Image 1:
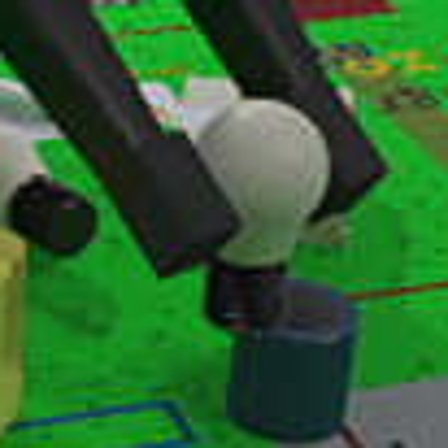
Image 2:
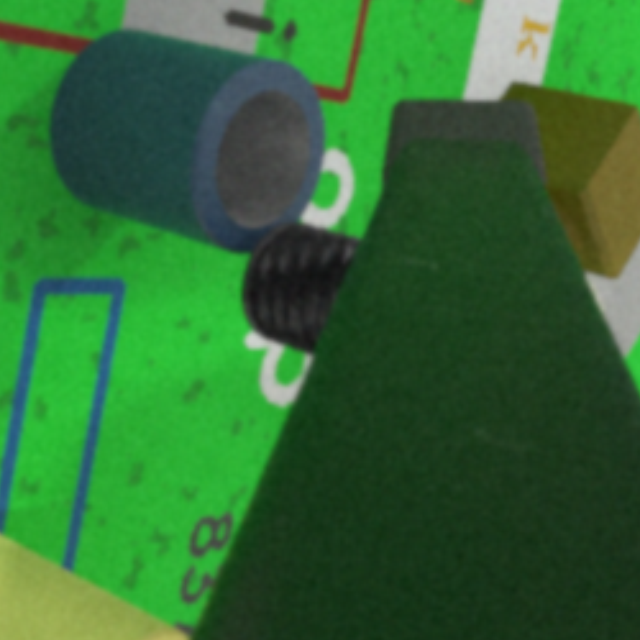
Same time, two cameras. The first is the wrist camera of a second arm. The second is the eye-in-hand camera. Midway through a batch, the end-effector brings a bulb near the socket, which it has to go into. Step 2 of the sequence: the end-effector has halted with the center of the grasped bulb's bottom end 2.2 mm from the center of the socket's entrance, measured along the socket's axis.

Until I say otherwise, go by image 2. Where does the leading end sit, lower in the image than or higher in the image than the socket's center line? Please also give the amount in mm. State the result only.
10.5 mm lower
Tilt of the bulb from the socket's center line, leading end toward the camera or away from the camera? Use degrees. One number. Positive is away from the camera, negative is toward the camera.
+2
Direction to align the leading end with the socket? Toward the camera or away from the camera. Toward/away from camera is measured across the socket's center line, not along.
Toward
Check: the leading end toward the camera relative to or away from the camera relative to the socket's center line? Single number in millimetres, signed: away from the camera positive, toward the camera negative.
+4.8
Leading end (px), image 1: (240, 316)
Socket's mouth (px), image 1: (297, 308)
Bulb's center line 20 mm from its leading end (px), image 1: (254, 197)
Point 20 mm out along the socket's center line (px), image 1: (312, 193)
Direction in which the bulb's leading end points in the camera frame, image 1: [0.00, 0.89, 0.46]
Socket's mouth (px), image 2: (264, 159)
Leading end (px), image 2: (281, 280)
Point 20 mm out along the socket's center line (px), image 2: (439, 206)
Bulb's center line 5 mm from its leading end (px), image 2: (320, 292)
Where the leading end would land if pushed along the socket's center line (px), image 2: (264, 274)
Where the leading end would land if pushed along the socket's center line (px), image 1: (239, 328)
